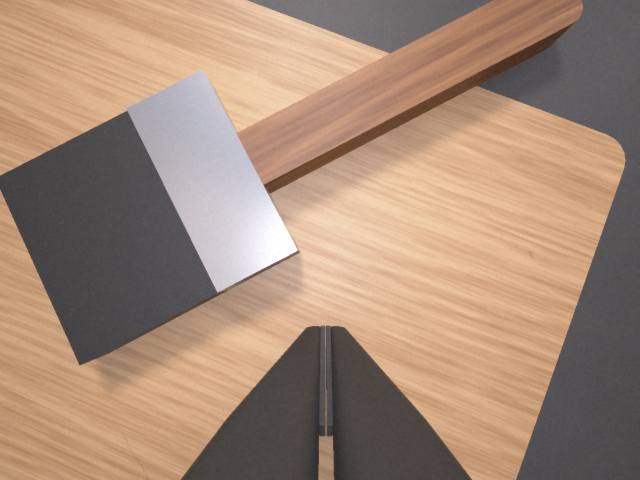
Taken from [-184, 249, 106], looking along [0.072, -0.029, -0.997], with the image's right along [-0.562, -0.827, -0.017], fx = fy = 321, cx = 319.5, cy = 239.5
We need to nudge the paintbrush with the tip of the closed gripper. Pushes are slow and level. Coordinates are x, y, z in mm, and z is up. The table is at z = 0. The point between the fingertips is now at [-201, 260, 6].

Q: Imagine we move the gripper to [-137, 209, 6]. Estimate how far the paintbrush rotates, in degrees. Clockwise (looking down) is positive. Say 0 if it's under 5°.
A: -16

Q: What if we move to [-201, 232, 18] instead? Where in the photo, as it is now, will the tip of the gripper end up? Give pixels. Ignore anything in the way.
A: [412, 279]

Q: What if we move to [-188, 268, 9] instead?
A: [281, 310]
